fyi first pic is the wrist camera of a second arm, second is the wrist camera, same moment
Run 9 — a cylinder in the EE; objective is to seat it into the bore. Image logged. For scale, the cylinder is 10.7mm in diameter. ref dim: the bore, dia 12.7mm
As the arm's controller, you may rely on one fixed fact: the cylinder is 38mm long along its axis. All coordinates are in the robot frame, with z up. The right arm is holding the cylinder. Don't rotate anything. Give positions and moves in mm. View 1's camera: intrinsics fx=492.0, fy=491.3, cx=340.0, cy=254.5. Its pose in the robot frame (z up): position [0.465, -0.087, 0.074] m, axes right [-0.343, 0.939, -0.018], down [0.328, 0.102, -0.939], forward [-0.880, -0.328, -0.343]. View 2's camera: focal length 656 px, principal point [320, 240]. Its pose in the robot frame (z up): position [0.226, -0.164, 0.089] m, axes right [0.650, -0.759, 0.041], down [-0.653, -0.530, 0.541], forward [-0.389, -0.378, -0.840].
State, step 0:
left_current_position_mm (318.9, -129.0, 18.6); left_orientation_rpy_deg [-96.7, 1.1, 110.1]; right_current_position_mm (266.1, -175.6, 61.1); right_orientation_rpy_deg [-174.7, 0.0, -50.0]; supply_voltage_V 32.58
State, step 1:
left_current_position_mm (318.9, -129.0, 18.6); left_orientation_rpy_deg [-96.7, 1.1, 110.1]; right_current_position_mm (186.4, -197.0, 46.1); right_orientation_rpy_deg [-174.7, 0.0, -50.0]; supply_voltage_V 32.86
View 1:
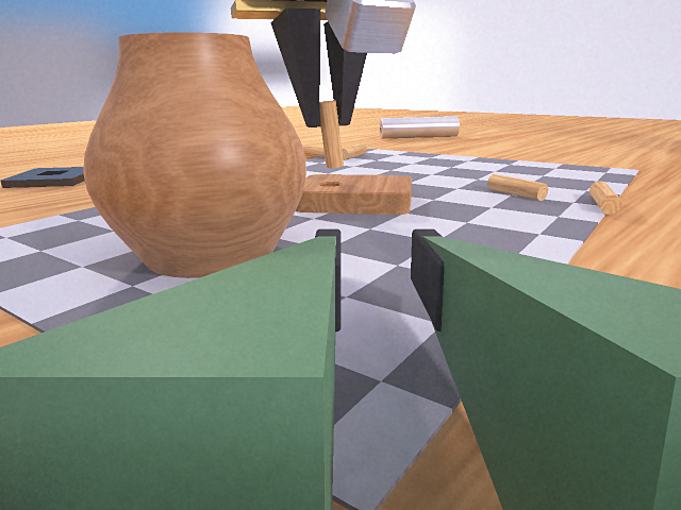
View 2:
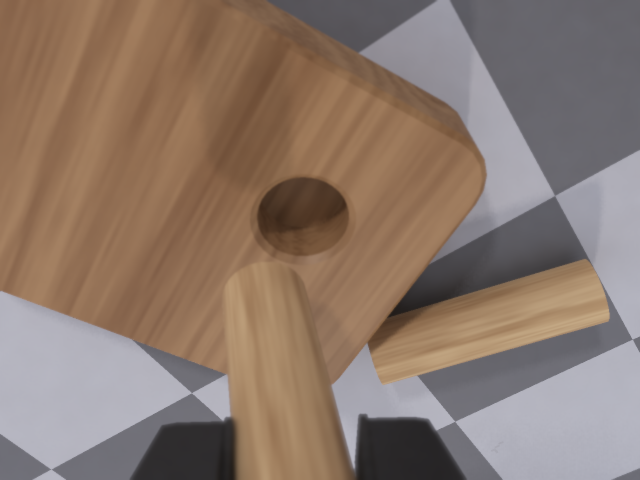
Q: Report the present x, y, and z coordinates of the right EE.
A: (186.4, -197.0, 46.1)
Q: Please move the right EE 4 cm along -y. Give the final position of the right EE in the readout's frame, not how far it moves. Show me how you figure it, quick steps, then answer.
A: Now at (186.4, -197.0, 46.1)
Move by (0.0, -40.0, 0.0)
x: 186.4 + 0.0 = 186.4
y: -197.0 - 40.0 = -237.0
z: 46.1 + 0.0 = 46.1
Final answer: (186.4, -237.0, 46.1)
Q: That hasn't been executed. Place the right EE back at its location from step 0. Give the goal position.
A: (266.1, -175.6, 61.1)
